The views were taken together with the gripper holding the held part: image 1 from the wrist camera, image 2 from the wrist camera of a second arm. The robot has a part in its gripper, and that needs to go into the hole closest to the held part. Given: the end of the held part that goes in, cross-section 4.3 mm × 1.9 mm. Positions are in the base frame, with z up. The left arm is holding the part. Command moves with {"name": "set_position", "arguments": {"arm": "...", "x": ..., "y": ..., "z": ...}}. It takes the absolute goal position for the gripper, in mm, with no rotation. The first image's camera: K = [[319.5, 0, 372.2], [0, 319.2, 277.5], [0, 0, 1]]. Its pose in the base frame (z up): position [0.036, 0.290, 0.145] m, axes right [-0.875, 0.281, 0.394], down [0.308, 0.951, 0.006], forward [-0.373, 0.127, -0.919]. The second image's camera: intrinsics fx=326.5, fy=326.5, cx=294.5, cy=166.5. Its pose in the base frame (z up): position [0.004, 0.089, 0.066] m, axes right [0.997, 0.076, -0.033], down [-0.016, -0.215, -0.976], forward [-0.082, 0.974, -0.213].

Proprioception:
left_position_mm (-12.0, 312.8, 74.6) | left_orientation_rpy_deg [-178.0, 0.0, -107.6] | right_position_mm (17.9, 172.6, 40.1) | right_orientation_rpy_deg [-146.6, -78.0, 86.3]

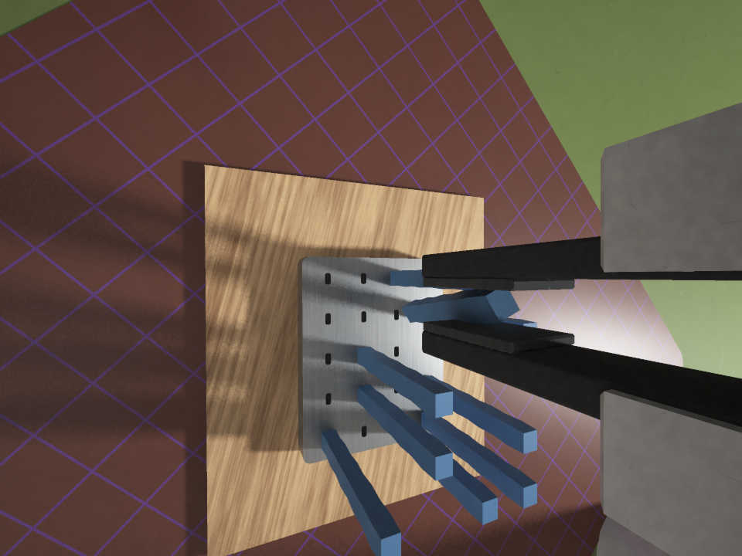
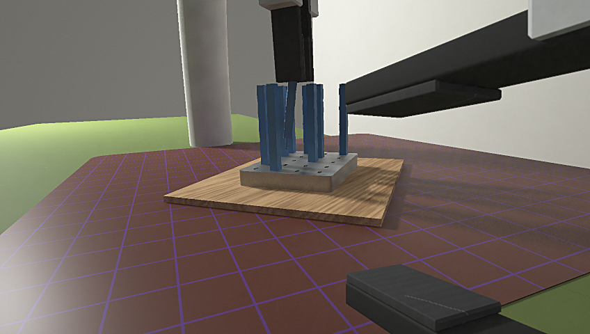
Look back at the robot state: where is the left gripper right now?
(-12.0, 312.8, 74.6)
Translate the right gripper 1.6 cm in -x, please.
{"name": "set_position", "arguments": {"arm": "right", "x": 1.9, "y": 172.6, "z": 40.1}}
